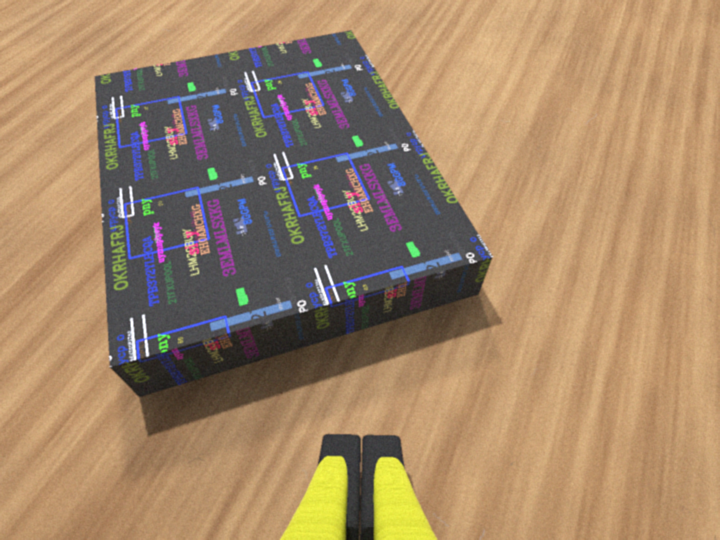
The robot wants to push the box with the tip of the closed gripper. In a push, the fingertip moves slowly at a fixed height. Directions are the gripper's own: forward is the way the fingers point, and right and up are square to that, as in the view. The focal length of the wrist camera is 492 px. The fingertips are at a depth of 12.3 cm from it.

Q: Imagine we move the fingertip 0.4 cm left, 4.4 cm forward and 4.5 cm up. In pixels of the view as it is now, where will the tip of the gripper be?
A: [353, 254]

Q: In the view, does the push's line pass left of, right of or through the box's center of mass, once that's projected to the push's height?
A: Right of it

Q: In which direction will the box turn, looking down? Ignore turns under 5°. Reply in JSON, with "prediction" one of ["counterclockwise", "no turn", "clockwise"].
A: {"prediction": "counterclockwise"}
